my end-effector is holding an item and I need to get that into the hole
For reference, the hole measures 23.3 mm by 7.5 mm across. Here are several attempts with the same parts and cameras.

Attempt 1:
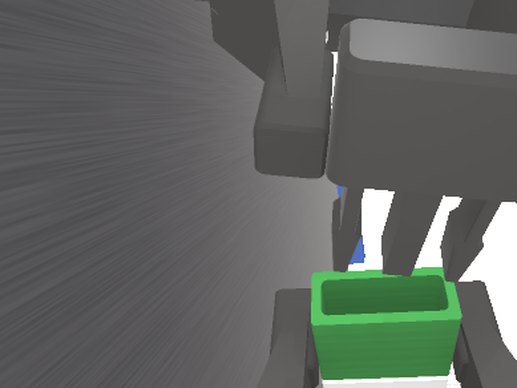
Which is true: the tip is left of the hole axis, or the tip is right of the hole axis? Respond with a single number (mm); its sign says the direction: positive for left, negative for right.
-1.9

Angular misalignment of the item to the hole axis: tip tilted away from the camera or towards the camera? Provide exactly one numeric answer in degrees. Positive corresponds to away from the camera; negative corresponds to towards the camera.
3

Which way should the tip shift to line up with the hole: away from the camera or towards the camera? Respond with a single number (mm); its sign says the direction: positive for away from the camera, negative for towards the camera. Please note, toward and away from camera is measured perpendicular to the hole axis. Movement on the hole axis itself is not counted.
0.8

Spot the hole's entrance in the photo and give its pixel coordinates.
(383, 294)

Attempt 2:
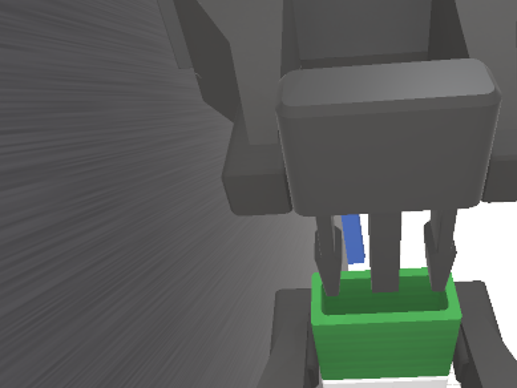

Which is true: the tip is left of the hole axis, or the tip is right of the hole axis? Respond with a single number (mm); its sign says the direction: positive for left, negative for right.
0.0

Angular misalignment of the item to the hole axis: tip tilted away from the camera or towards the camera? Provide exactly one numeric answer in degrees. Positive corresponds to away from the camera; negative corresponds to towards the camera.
0

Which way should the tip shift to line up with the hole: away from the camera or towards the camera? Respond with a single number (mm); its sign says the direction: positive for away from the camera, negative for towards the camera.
0.0

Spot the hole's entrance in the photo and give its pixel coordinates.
(383, 294)

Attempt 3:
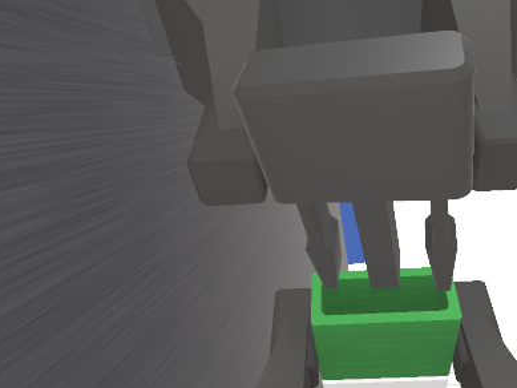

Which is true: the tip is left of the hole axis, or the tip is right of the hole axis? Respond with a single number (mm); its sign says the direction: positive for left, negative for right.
-0.5

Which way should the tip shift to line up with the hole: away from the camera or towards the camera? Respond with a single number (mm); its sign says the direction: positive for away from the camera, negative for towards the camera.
2.4

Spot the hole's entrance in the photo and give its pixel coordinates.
(383, 294)

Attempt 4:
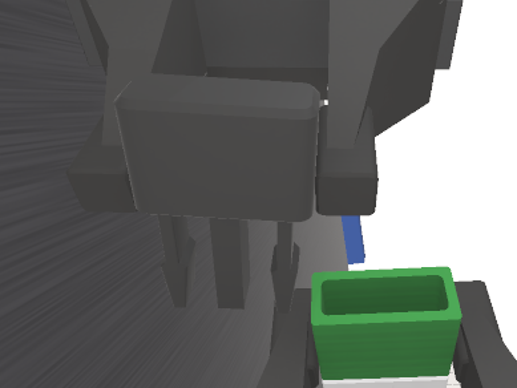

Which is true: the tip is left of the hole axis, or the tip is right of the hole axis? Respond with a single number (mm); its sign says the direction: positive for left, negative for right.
27.0

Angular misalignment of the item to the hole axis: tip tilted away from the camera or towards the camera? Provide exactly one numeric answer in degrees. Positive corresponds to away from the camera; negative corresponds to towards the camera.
-7

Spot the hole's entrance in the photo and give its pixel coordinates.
(383, 294)

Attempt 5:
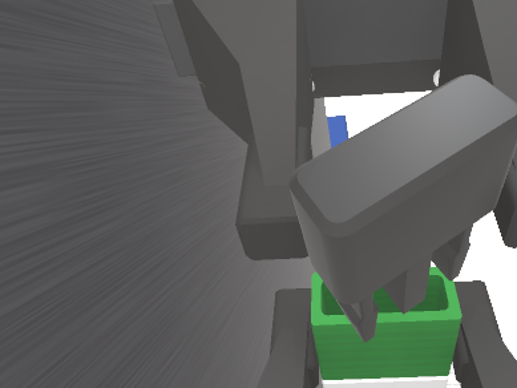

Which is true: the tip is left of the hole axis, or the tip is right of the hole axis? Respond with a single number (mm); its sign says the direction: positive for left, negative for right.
-3.2

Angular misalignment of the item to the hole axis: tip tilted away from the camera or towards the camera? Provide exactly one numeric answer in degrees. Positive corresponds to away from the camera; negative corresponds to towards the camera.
10

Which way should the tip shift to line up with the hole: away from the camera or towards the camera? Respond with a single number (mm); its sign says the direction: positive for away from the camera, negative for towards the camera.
2.6

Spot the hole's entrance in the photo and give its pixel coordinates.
(383, 294)

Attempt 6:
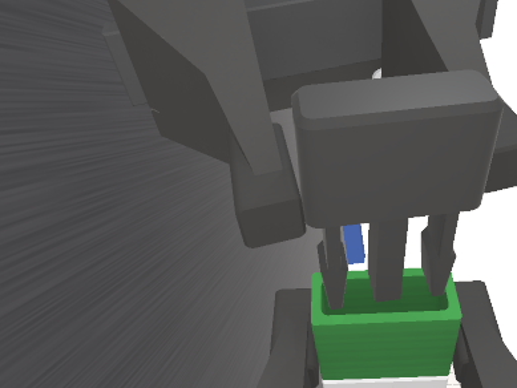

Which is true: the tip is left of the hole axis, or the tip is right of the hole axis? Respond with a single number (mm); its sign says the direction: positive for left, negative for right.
0.0

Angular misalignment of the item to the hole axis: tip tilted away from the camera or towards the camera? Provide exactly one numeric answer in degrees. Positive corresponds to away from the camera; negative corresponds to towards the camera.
-3

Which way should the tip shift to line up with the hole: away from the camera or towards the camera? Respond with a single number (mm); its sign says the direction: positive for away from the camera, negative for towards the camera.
0.0

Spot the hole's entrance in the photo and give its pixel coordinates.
(383, 294)

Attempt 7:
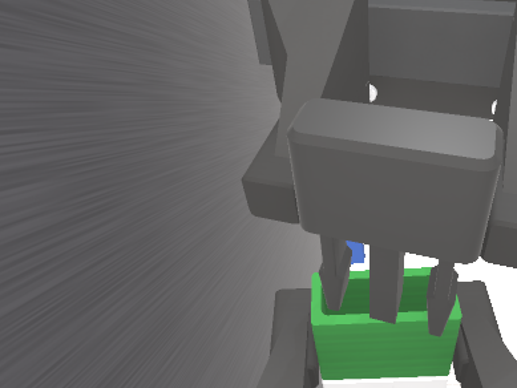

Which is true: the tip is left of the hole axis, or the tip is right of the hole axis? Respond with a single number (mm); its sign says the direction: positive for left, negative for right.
-0.6

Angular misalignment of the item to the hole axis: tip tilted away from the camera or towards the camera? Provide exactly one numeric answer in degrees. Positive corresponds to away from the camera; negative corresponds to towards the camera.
-1

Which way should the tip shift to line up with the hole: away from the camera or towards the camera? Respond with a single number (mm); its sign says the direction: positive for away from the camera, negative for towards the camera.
2.3

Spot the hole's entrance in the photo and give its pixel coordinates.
(383, 294)

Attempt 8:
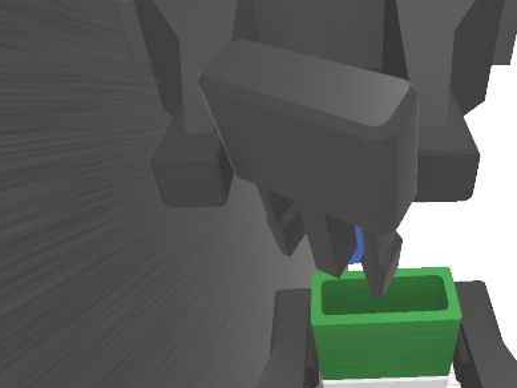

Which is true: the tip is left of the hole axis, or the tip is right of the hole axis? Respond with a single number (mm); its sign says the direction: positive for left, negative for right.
8.0

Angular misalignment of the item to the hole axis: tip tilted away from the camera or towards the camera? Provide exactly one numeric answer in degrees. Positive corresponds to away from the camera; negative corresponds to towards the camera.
6

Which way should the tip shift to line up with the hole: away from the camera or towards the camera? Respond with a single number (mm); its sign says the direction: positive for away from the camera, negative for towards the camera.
-1.9

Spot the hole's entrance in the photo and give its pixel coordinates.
(383, 294)
